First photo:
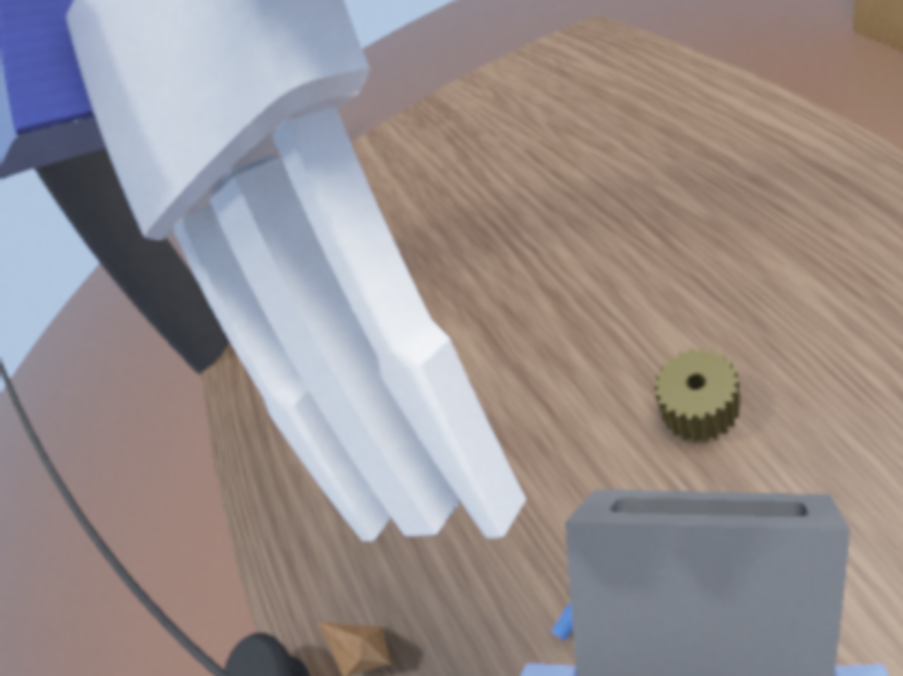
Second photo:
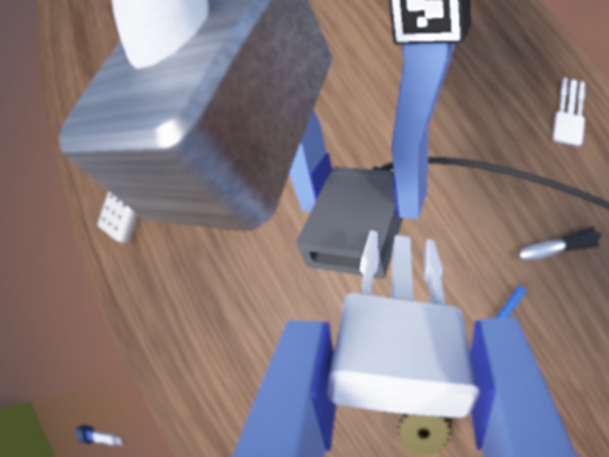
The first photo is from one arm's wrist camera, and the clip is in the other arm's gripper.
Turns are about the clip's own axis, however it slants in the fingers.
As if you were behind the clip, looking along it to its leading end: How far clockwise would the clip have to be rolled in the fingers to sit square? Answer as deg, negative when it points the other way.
-10
